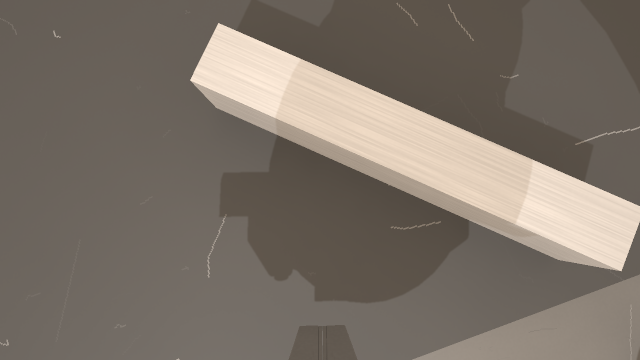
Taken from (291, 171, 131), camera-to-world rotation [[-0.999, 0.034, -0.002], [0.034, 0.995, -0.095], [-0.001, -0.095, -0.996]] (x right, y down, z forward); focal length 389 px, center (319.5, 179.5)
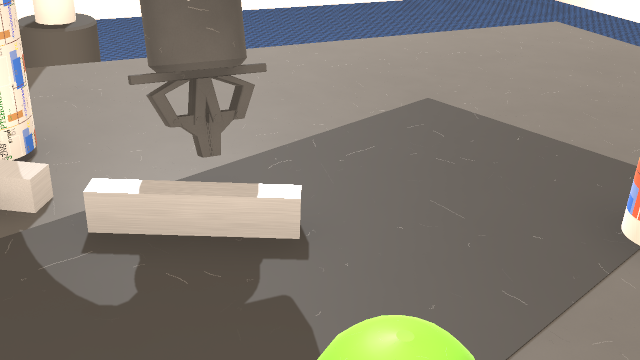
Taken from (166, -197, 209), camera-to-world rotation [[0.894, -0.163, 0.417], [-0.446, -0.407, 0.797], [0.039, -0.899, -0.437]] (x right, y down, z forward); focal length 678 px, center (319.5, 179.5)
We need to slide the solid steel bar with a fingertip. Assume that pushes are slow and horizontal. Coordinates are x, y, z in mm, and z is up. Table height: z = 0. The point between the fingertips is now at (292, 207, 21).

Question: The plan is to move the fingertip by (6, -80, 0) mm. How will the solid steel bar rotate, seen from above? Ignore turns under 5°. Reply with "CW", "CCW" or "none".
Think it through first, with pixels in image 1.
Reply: The push goes from (322, 349) to (293, 64).
In image 1, it goes mostly up.
The center of mass is at (403, 151). Projected to the push's height, it's at (408, 146).
The push's line passes left of the center of mass.
Pushing up, left of the center of mass, turns it clockwise.
Answer: CW

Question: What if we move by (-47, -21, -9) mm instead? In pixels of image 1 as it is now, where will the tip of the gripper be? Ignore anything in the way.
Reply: (479, 260)
